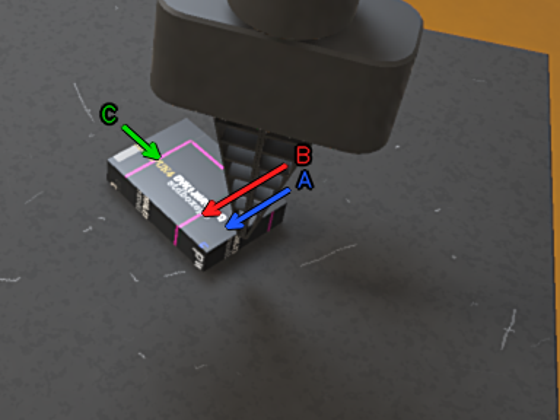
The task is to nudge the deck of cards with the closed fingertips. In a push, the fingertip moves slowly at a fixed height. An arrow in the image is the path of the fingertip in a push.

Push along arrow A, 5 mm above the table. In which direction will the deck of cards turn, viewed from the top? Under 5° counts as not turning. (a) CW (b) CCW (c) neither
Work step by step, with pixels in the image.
The push goes from (287, 190) to (228, 226).
In the image, it goes mostly left.
The center of mass is at (194, 190). Projected to the push's height, it's at (193, 195).
The push's line passes below the center of mass.
Pushing left, below the center of mass, turns it clockwise.
Answer: a
